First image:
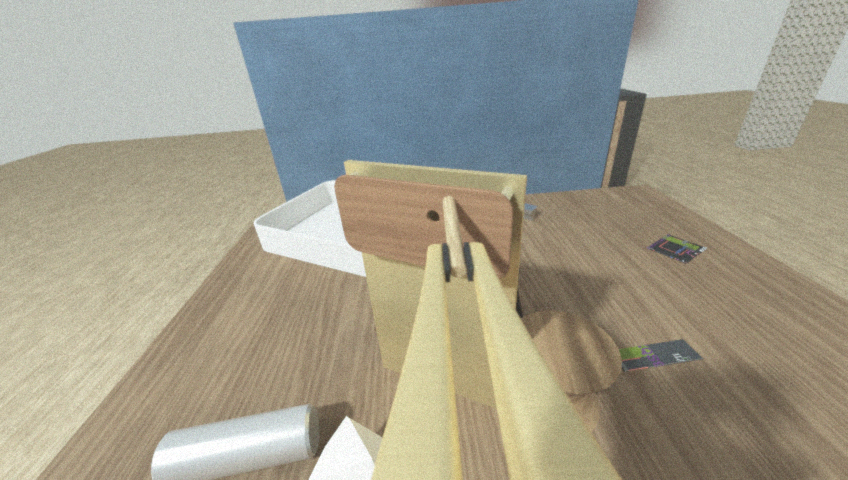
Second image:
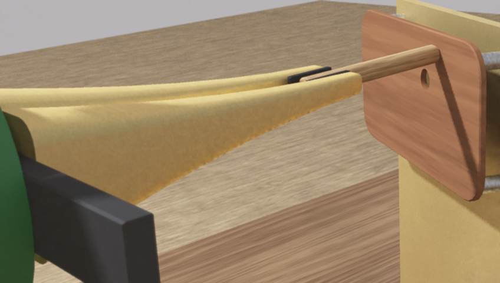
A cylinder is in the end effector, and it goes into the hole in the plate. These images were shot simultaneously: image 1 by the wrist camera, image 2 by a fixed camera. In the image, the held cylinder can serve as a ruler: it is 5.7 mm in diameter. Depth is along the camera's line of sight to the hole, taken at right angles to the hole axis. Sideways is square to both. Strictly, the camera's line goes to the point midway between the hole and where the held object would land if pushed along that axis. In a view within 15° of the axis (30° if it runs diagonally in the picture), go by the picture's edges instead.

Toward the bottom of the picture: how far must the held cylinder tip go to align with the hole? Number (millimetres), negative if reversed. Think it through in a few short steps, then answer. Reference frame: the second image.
Leading end at (433, 53), hole at (425, 79)
Gap along the axis ≈ 1.2 mm
Pushed straight in, it lands at (436, 53)
Its miss has a component of 24.8 px toward the top of the picture
Scale that way ≈ 3.24 px/mm
Offset = 24.8 / 3.24 = 7.7 mm
Answer: 7.7
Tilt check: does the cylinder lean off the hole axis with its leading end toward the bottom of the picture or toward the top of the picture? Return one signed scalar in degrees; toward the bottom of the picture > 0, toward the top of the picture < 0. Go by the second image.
-7
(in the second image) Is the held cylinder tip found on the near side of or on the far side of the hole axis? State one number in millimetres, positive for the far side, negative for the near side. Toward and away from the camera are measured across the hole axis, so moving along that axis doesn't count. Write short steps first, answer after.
The second image: leading end at (433, 53), hole at (425, 79)
The first image: leading end at (448, 201), hole at (433, 216)
Let g be the gap along the axis, d the offset away from the second image's camera, and s the offset downward in the second image
s ≈ -7.7 mm
In the second image it looks -3.1 mm out along the axis: 0.92 g + 0.39 d + 0.01 s = -3.1
In the first image it looks 0.5 mm across the axis (right is positive): -0.6 d + 0.8 s = 0.5
Solving: g = 1.4 mm, d = -11.1 mm
Answer: -11.1
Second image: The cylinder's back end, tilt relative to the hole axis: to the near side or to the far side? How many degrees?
24° to the near side
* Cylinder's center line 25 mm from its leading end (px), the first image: (452, 229)
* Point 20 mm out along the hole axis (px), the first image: (414, 236)
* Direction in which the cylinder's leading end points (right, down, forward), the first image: [0.00, -0.52, 0.85]
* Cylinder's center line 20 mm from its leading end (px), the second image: (387, 66)
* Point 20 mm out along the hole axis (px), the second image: (365, 86)
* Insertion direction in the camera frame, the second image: [0.97, -0.11, 0.21]
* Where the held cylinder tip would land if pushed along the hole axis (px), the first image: (449, 200)
